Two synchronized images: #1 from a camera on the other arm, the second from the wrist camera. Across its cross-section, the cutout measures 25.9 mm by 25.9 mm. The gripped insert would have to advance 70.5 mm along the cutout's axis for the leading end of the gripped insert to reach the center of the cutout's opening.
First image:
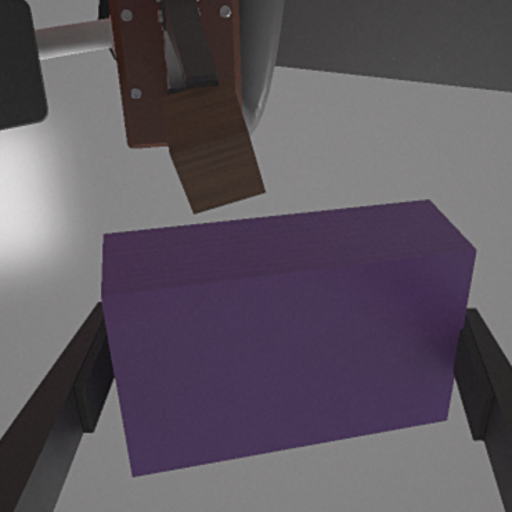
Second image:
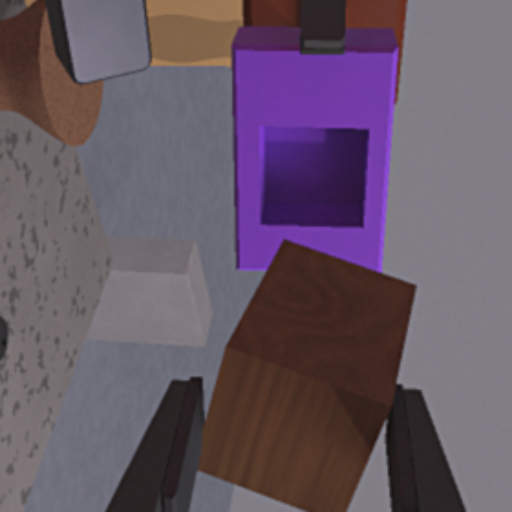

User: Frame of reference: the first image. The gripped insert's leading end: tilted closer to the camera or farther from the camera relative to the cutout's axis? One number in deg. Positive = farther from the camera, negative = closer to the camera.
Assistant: 10.2
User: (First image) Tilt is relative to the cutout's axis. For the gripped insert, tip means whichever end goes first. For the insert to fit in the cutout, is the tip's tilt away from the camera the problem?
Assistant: Yes
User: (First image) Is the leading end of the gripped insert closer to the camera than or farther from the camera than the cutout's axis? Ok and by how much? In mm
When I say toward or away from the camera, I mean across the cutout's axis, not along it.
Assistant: 3.0 mm farther
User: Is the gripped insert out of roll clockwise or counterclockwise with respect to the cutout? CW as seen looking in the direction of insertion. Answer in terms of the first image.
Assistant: clockwise
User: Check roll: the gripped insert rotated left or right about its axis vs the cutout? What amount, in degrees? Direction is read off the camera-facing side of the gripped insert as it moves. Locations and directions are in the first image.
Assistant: 14.3 degrees left
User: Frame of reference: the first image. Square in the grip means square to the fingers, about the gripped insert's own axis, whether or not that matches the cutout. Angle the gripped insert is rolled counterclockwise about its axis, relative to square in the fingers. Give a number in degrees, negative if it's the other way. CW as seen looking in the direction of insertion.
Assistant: -14.2
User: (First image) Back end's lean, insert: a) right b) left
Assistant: a
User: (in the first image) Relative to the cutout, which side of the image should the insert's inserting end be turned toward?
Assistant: Right
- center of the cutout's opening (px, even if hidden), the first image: (287, 300)
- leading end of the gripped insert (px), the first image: (219, 174)
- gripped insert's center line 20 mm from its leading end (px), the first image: (211, 137)
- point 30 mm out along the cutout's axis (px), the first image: (258, 227)
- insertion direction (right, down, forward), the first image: [0.23, 0.49, -0.84]
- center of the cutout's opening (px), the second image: (313, 178)
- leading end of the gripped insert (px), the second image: (330, 317)
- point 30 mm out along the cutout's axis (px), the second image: (310, 232)
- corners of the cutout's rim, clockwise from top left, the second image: (259, 126), (369, 128), (363, 228), (260, 225)
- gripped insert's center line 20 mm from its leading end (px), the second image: (305, 386)
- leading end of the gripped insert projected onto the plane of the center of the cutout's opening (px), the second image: (330, 164)
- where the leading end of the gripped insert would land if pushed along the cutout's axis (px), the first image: (269, 320)
